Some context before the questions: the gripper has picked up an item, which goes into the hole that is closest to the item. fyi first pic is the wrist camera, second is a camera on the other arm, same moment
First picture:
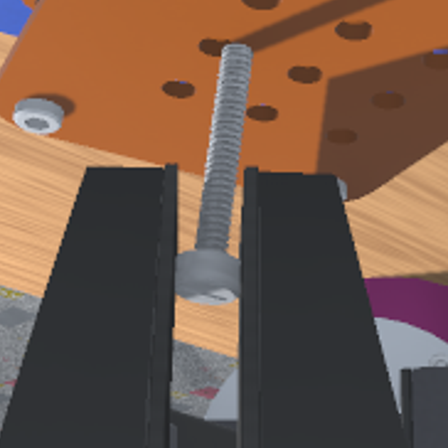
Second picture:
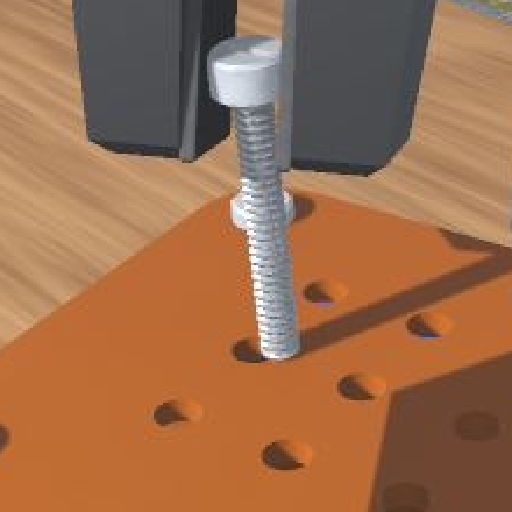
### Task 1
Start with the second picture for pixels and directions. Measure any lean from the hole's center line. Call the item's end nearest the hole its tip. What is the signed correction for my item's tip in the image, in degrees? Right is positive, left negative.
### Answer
-2°
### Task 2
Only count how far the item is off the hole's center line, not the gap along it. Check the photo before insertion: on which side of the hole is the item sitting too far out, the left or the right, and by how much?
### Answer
The right, 1.9 mm
